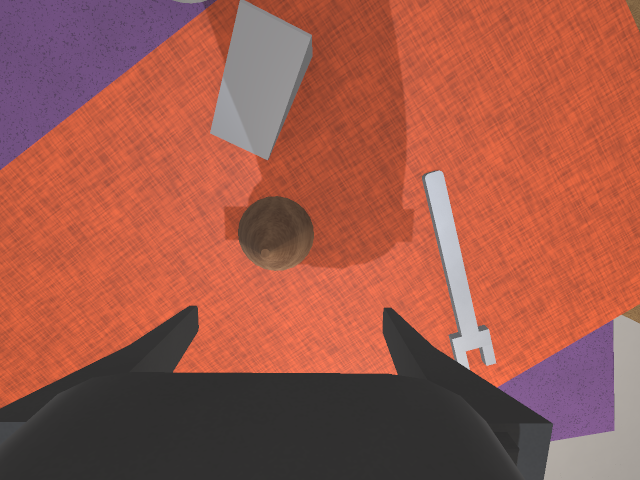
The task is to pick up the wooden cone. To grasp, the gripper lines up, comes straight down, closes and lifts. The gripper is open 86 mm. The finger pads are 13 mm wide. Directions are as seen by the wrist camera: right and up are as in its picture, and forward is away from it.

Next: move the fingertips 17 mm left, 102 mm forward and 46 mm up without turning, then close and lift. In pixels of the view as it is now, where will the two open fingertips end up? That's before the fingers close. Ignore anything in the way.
(223, 226) and (337, 228)

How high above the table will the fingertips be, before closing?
51 mm

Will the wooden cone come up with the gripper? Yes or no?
No

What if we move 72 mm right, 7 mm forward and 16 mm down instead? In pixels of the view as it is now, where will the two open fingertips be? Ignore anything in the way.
(352, 348) and (527, 349)

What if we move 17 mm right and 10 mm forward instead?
(240, 313) and (414, 314)
